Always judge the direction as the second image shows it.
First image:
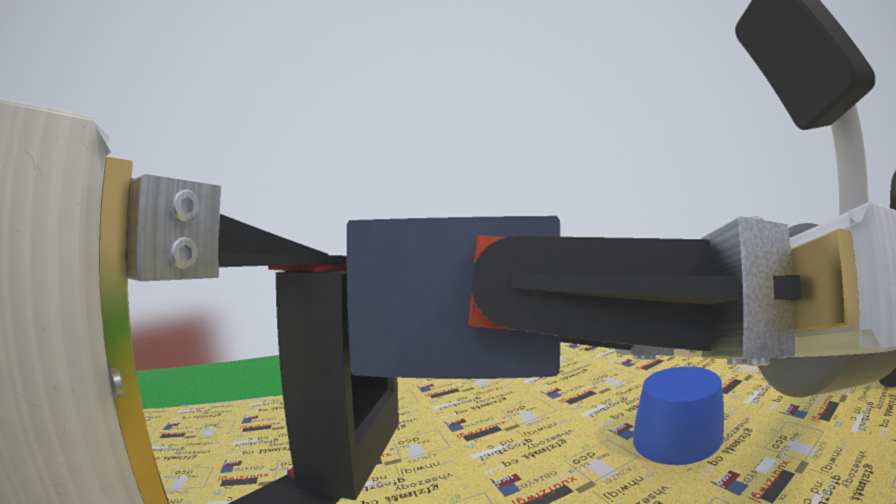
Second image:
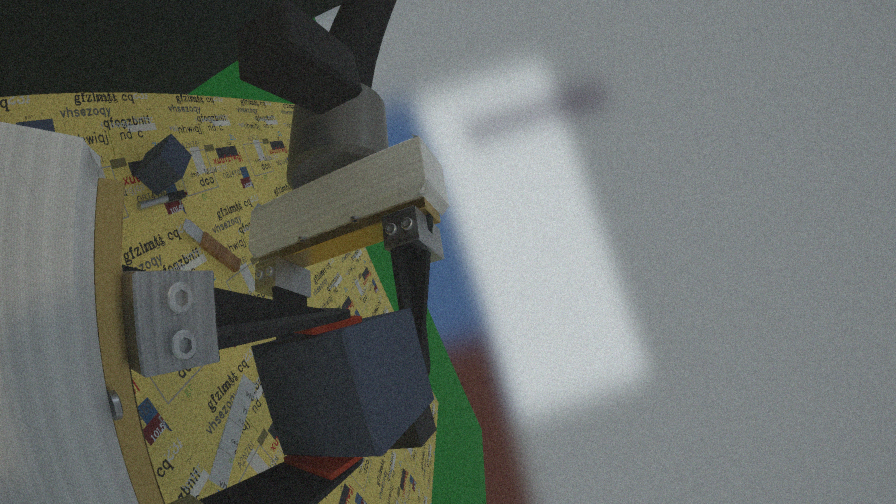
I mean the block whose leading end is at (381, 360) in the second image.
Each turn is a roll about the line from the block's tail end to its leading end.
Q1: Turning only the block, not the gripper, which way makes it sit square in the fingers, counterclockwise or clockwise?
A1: Clockwise

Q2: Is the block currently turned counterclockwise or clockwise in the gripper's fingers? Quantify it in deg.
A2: Counterclockwise, 12°
